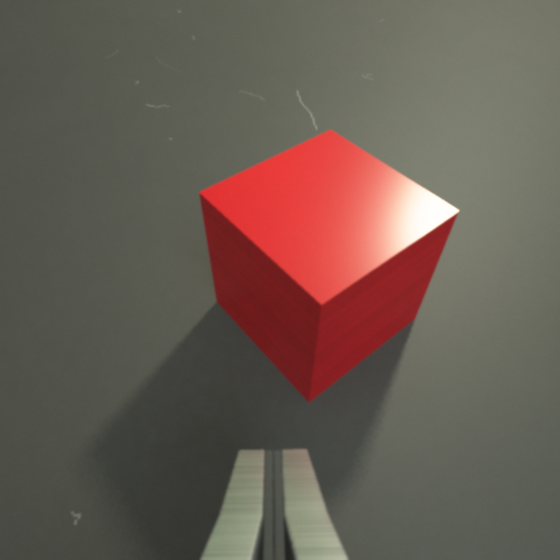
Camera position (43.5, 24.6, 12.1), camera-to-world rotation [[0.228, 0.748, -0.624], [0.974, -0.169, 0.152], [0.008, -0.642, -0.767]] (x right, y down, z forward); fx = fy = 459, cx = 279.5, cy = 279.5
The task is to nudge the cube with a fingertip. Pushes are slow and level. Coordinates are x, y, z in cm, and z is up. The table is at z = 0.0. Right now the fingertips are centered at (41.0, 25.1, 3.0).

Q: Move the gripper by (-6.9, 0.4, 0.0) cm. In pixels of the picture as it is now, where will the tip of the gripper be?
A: (234, 232)

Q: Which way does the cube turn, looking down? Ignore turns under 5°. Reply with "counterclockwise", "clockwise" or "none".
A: clockwise
